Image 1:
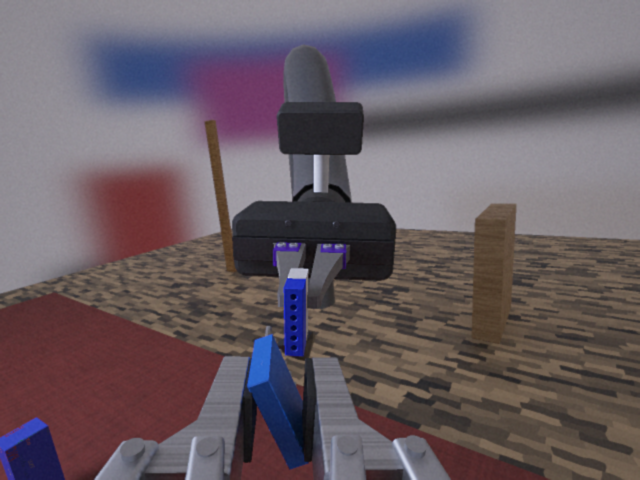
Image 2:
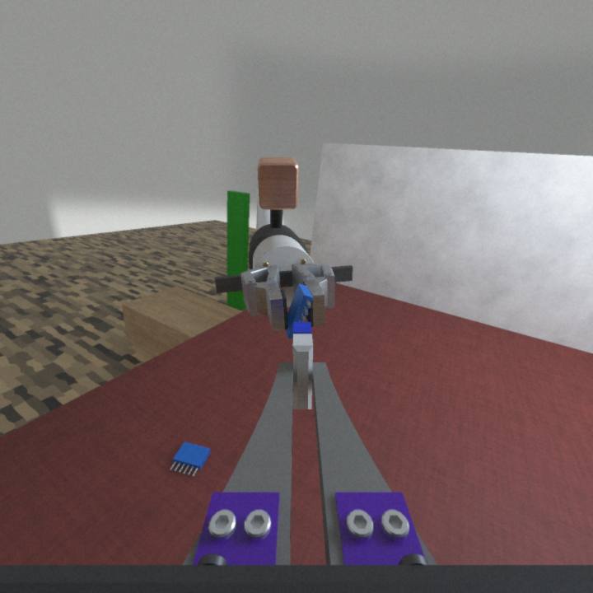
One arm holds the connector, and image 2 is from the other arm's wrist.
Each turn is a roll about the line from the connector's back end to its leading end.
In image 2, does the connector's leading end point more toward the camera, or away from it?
Toward
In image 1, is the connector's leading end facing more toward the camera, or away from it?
Away
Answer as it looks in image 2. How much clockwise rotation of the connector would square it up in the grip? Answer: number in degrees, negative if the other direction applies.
-23
